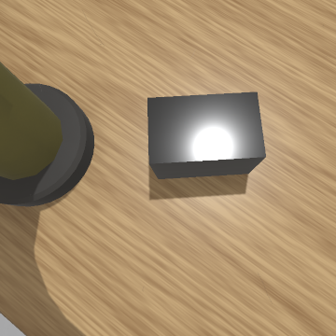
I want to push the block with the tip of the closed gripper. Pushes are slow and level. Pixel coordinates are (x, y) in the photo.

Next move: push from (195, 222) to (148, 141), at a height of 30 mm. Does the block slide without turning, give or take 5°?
No
